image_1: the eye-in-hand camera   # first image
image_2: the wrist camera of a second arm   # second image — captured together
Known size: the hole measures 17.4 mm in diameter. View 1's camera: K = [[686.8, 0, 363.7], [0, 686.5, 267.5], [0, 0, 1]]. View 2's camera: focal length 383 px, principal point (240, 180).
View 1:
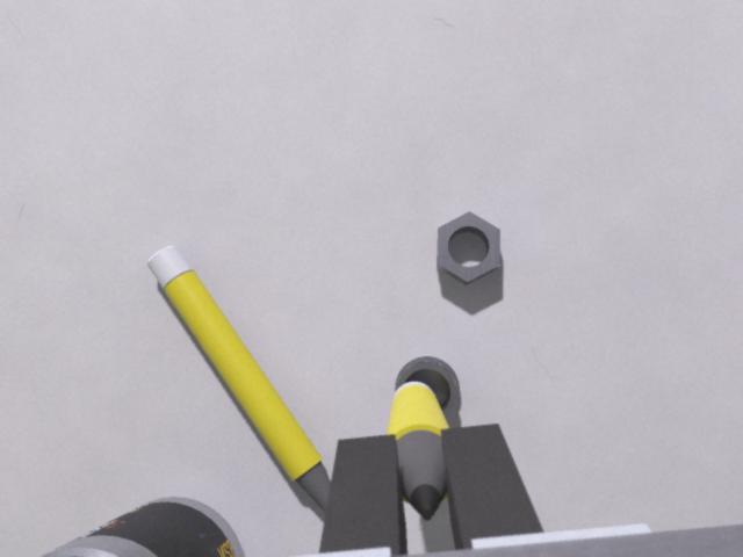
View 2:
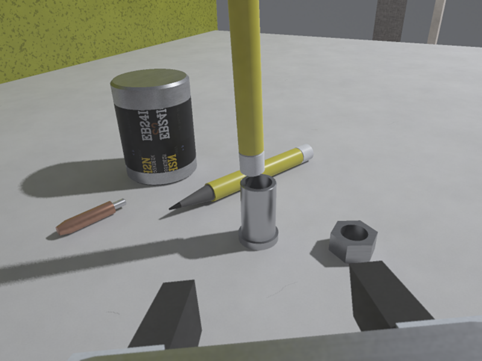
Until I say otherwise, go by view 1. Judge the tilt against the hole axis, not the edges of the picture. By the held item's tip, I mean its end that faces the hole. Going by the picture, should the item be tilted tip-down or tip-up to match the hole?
tip-down
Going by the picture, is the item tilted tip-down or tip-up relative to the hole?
tip-up
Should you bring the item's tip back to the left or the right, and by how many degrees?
The right, 2°
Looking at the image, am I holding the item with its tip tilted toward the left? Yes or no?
Yes
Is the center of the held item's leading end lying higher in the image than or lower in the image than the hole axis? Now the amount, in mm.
Lower, 3 mm
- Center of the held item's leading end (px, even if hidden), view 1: (414, 403)
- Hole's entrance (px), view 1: (426, 393)
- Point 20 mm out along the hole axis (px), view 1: (426, 396)
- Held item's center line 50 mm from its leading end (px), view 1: (416, 422)
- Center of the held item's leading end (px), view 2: (252, 171)
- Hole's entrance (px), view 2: (258, 182)
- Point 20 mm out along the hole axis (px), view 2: (258, 152)
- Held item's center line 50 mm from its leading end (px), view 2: (248, 93)
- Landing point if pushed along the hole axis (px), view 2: (252, 179)
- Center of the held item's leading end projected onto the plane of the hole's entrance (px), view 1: (415, 402)
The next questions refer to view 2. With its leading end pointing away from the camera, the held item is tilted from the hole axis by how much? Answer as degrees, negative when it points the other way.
2
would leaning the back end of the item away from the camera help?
yes
